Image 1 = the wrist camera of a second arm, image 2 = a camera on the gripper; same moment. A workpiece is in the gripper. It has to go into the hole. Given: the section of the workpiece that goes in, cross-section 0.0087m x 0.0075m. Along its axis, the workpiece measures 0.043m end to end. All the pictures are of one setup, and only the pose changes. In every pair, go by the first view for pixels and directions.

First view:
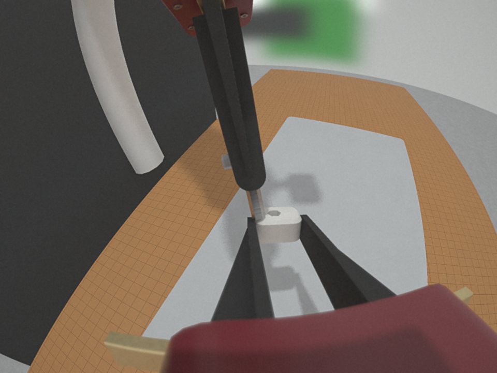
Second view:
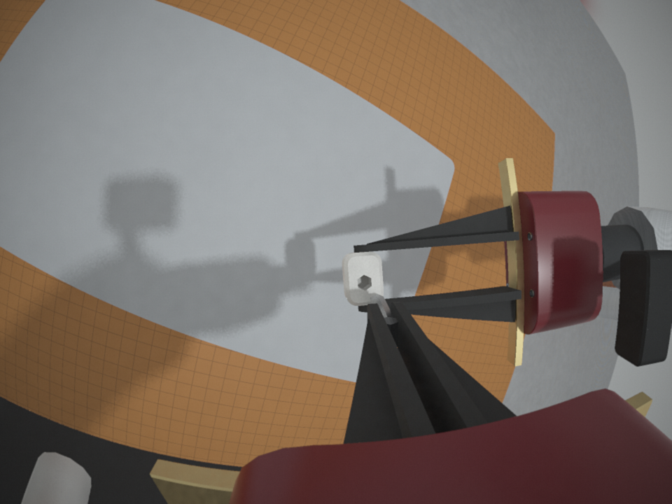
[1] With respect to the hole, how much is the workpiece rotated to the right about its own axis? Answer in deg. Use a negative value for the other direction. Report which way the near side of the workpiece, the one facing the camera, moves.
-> -1
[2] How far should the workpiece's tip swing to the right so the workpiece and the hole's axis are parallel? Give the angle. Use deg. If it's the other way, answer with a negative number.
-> -11
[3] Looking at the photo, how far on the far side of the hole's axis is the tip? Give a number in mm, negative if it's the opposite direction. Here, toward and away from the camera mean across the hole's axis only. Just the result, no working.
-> -7.5
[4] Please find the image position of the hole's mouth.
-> (274, 213)
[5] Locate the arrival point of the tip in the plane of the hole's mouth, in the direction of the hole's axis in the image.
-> (258, 218)
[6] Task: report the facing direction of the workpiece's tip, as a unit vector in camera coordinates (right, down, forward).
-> [0.20, 0.93, 0.32]

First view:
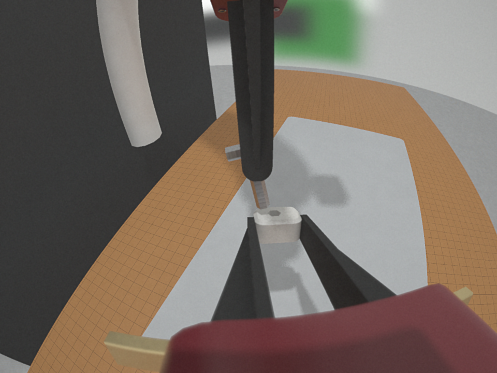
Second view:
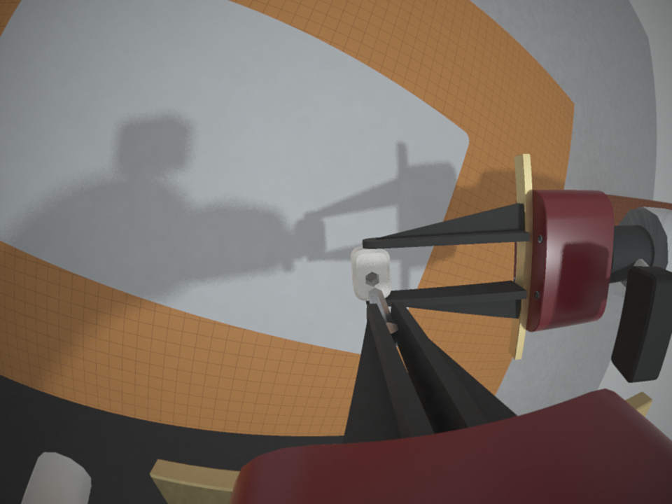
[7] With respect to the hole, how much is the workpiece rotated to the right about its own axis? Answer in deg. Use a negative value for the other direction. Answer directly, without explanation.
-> -2
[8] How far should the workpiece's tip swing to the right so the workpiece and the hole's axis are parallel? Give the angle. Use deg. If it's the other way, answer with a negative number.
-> -12
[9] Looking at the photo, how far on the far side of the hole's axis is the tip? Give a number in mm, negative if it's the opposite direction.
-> -1.3
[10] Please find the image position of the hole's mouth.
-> (274, 213)
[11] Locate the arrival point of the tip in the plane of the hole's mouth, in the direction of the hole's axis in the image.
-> (263, 213)
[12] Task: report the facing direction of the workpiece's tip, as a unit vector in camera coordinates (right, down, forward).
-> [0.23, 0.89, 0.39]

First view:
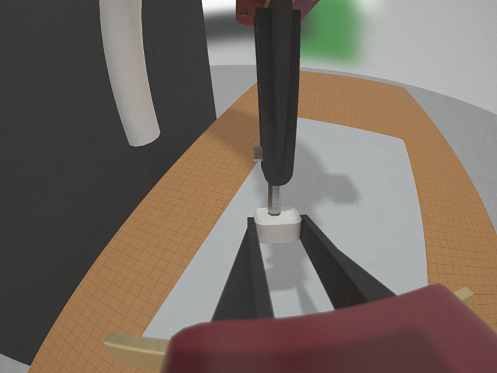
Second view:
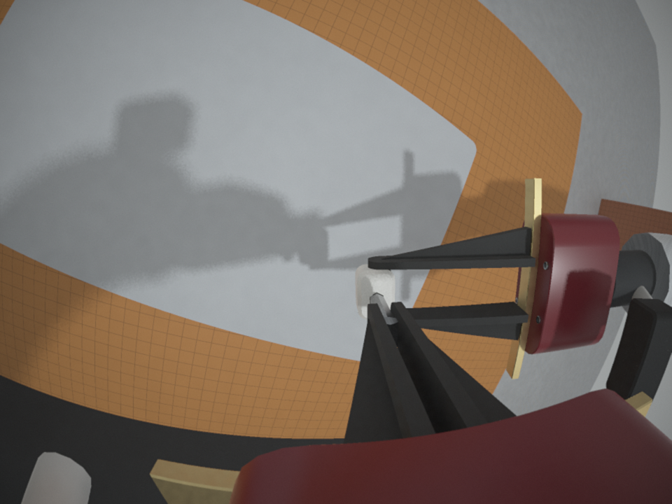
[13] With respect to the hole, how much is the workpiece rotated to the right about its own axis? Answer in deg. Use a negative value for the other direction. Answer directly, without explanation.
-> 0
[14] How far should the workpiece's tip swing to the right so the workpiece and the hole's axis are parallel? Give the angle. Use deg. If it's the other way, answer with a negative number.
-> 0
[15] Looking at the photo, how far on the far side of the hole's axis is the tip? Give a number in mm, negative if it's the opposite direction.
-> 0.0
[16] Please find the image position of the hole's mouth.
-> (274, 213)
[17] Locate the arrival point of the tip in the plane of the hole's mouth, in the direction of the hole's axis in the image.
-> (274, 213)
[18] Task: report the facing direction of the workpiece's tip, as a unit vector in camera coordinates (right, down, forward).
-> [0.02, 0.93, 0.36]
